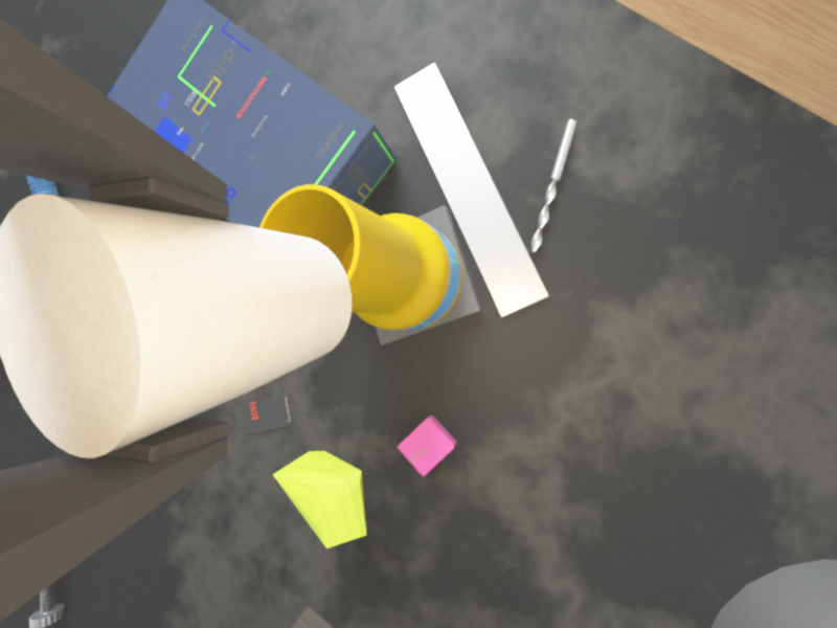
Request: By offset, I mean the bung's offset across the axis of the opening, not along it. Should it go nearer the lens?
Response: No
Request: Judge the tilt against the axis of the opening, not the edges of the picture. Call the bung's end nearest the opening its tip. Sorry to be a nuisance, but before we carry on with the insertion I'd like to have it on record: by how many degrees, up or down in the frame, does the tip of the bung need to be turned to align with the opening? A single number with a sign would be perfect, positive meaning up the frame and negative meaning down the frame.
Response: -8.7°
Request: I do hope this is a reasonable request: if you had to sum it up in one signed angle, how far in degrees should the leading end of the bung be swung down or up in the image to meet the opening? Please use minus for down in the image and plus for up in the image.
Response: -8.7°
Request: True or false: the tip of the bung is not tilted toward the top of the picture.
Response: False
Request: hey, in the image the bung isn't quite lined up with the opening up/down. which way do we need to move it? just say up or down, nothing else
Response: up
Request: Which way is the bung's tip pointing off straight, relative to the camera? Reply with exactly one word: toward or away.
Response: toward
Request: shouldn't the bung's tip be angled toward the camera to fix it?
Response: no
